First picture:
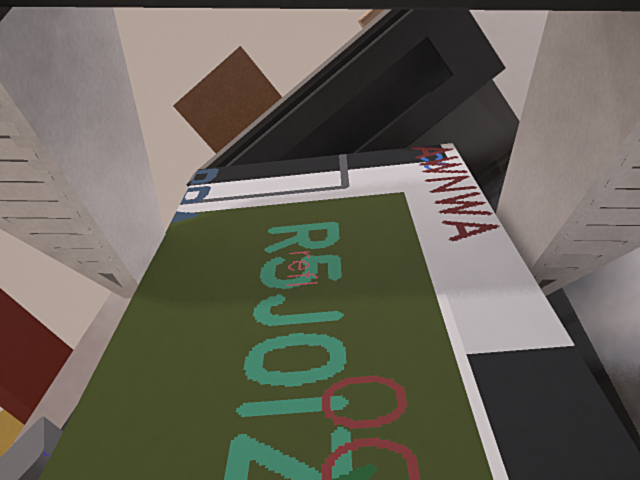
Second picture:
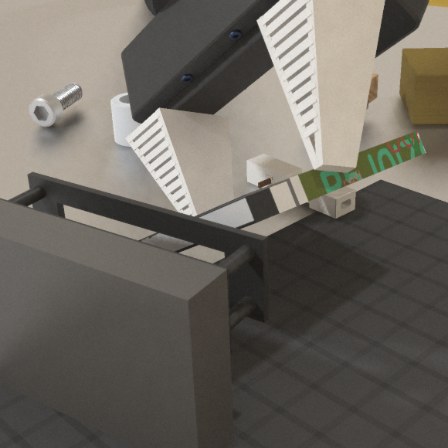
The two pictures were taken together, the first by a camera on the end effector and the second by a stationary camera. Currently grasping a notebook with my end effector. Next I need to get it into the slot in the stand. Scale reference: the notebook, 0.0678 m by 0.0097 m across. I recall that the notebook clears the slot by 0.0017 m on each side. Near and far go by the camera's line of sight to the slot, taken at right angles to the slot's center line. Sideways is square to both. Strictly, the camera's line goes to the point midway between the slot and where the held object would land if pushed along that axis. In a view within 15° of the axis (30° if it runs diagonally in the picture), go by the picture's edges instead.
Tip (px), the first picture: (325, 172)
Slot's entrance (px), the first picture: (340, 137)
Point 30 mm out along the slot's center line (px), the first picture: (353, 158)
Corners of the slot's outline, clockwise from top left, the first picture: (233, 196), (427, 36), (453, 74), (262, 228)
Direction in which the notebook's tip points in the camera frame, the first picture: [0.00, -0.51, 0.86]
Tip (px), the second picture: (187, 234)
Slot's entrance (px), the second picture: (142, 239)
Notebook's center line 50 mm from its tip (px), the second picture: (280, 198)
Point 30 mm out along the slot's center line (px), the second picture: (194, 205)
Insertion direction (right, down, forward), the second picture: [-0.54, 0.41, -0.73]
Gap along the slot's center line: 13.8 mm
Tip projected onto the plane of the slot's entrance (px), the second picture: (163, 251)
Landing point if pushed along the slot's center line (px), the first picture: (321, 161)
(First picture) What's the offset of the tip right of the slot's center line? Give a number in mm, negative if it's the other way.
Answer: -5.5
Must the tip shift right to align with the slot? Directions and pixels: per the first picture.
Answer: Yes
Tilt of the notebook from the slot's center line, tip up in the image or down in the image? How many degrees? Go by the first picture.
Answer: Up, 10 degrees
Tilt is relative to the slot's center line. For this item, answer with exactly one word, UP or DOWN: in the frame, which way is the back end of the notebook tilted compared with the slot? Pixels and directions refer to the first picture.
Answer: DOWN
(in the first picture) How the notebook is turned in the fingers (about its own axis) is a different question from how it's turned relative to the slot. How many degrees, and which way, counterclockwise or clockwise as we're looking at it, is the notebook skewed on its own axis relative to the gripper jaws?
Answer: 7 degrees counterclockwise
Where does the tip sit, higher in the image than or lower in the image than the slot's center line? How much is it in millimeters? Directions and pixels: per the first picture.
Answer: Lower, 7.1 mm
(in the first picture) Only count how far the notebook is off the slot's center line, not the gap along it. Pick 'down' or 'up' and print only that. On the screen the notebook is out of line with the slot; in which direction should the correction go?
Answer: up
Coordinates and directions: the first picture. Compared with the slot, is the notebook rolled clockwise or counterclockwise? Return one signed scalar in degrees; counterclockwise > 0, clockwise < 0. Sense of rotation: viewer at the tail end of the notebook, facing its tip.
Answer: -32
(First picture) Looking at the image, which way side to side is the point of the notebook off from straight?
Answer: Right
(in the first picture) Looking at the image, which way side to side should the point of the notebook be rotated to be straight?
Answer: Left
